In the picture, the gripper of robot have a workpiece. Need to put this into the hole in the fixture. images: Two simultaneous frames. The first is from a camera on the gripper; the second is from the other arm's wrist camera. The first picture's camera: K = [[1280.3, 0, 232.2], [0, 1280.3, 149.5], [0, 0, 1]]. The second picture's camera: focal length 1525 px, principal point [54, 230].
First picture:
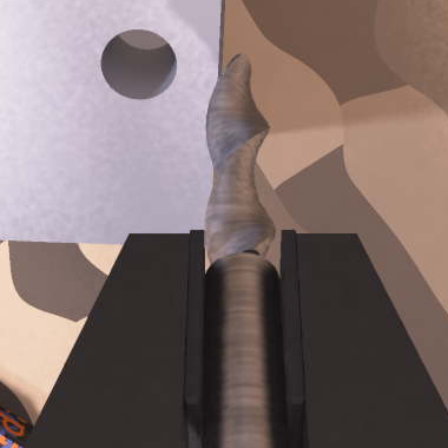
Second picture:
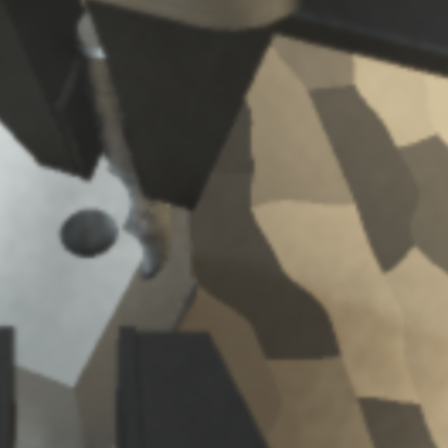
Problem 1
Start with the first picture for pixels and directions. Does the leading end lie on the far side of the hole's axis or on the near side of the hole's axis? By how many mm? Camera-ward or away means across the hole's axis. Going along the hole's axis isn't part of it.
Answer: 0.7 mm to the far side
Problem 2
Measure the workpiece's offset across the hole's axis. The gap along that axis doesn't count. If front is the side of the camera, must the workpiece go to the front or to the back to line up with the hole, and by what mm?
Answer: To the front, 0.7 mm.
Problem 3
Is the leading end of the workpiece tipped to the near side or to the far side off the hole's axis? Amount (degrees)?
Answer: 9° to the near side
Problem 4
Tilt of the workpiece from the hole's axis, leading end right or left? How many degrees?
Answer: 1° left
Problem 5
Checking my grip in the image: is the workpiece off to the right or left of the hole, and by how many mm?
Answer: Right, 14.3 mm
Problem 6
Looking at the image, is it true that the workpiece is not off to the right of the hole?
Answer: No
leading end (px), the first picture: [236, 79]
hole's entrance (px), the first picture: [138, 64]
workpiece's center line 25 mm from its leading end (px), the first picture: [239, 183]
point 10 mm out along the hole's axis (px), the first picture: [134, 92]
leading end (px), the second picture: [155, 260]
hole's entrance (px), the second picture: [88, 233]
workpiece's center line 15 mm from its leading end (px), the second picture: [147, 225]
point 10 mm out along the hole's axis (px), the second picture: [84, 202]
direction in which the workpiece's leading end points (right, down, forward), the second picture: [0.15, 0.42, 0.89]
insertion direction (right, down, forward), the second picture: [0.10, 0.56, 0.83]
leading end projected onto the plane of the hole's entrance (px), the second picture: [155, 263]
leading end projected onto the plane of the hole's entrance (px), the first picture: [236, 76]
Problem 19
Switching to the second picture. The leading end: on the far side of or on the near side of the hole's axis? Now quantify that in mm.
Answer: 8.2 mm to the near side
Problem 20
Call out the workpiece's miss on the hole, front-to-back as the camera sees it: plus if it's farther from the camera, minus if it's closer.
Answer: -8.2 mm
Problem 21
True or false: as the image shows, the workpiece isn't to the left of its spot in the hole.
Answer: True
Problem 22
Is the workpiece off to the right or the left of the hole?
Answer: It's off to the right.
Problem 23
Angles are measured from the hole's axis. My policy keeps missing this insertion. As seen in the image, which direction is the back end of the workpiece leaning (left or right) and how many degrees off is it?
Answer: Left, 4 degrees
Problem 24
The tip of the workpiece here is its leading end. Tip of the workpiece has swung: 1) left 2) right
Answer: 2
